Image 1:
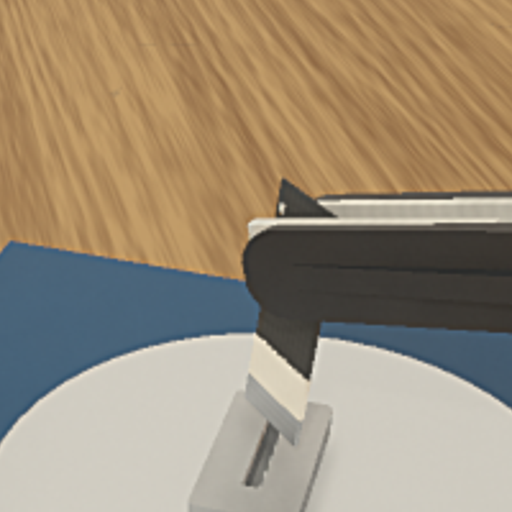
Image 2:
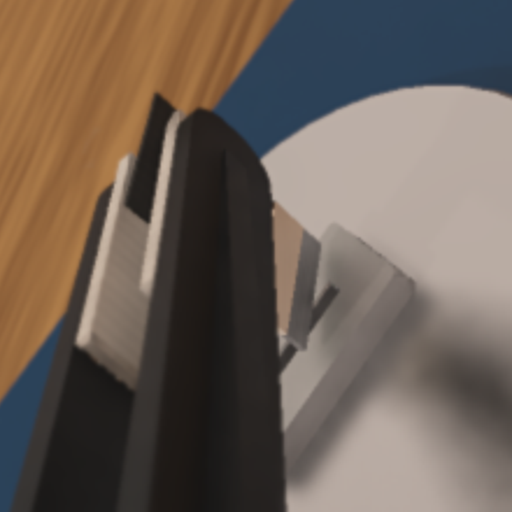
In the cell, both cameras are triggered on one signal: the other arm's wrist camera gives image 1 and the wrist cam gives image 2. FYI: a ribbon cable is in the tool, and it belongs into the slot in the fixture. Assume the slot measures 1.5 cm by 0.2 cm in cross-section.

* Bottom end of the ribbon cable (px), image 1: (270, 420)
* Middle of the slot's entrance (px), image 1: (264, 452)
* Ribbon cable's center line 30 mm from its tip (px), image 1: (308, 212)
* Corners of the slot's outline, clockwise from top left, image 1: (269, 419), (283, 422), (259, 486), (244, 483)
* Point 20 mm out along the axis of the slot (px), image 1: (274, 324)
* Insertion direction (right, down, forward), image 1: [-0.07, 0.75, 0.66]
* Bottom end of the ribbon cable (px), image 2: (311, 296)
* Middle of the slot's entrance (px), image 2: (295, 340)
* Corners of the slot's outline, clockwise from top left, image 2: (328, 283), (337, 290), (261, 399), (253, 390)
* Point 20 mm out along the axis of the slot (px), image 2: (172, 268)
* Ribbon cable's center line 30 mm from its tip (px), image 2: (152, 156)
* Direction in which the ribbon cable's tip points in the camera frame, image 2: [0.53, 0.60, 0.60]
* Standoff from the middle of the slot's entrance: 1.5 mm
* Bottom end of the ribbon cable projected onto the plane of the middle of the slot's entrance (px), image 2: (320, 301)
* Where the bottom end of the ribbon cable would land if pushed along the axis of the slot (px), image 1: (269, 429)
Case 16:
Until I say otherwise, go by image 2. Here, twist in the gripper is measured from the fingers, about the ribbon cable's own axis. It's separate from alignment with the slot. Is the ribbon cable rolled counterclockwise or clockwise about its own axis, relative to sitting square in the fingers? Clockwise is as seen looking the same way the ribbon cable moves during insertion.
Clockwise
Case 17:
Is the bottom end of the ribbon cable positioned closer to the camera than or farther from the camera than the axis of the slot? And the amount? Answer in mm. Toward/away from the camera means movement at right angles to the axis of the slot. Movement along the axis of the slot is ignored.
Closer, 0.3 mm
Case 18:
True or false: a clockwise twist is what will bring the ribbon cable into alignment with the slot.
True
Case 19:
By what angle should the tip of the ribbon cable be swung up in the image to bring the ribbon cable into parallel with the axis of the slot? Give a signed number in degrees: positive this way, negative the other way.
+6
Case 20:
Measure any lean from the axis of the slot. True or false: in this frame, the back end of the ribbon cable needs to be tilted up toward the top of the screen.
False
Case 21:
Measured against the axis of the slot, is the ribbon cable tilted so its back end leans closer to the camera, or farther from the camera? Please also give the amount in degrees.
Closer, 5°
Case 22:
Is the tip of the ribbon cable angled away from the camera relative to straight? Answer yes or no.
yes
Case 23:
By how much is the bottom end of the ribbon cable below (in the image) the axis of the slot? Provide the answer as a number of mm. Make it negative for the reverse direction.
-5.2
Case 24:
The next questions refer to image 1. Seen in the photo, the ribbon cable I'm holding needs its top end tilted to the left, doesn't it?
Yes
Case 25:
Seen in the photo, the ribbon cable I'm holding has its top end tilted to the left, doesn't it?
No
